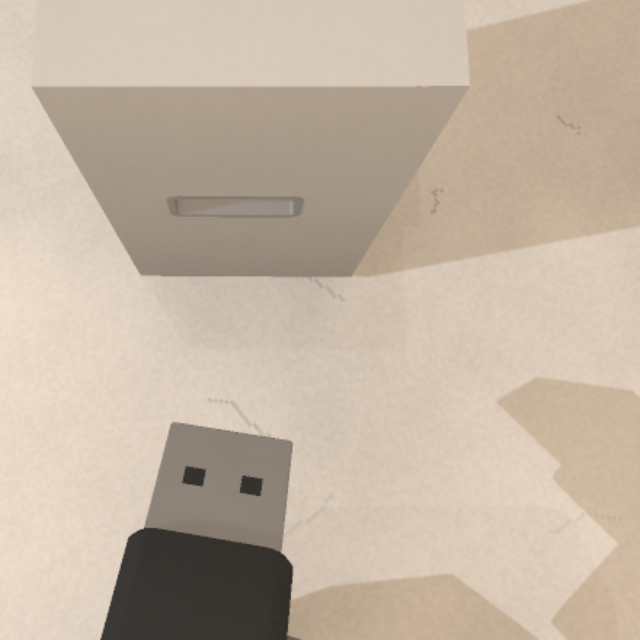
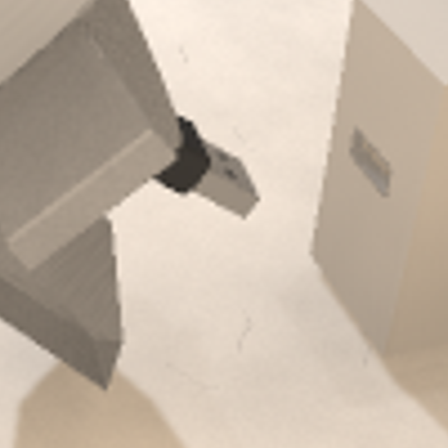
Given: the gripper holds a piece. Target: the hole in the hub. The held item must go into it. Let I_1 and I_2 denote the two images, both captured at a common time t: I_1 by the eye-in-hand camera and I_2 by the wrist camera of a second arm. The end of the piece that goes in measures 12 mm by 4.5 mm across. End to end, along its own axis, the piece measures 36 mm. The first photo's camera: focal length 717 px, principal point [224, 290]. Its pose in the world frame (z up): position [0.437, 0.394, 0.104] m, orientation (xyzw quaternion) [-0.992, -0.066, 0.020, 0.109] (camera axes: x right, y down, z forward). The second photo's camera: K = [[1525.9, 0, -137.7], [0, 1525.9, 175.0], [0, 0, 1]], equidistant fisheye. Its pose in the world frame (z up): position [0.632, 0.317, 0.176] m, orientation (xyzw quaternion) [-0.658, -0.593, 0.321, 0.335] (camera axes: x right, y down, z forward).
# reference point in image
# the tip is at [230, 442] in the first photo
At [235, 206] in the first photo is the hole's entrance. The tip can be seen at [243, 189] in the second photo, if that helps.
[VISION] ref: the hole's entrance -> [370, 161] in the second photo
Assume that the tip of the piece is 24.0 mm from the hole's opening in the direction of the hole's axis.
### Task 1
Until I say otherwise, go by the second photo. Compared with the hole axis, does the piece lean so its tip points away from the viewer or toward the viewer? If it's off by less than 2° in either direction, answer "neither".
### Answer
away
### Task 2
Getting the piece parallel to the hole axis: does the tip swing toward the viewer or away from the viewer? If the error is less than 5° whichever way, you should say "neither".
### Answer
toward
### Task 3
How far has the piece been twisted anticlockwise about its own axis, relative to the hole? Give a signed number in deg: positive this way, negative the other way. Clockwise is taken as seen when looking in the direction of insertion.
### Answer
-1.3
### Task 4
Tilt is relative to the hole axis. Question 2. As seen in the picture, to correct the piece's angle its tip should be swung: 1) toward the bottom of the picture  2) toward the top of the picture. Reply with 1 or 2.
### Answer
2
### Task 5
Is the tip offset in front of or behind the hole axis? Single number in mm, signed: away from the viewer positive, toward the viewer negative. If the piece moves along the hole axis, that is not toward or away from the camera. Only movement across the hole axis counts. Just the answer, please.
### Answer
1.3
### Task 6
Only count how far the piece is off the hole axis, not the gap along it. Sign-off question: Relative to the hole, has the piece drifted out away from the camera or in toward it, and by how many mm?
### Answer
Out away from the camera, 1.3 mm
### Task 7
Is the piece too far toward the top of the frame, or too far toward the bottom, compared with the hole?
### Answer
Too far toward the bottom
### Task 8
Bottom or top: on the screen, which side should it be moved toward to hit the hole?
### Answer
top
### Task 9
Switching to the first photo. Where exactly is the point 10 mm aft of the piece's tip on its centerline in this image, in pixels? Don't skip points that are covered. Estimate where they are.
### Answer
[213, 536]
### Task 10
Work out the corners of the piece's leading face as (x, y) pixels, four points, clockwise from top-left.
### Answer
[171, 419], [293, 439], [288, 465], [171, 446]
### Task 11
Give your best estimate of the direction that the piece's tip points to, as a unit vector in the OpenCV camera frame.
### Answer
[0.16, -0.68, 0.71]
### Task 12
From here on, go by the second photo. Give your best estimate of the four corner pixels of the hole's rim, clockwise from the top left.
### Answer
[356, 130], [389, 169], [384, 194], [351, 154]
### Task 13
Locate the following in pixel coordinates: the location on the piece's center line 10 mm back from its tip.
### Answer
[198, 164]
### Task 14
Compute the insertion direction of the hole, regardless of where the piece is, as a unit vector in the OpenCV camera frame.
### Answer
[0.98, -0.14, 0.16]
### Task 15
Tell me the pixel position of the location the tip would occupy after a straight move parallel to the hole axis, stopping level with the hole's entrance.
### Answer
[368, 169]
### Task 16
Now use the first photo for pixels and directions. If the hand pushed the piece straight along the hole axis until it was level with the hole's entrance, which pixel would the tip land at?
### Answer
[233, 212]
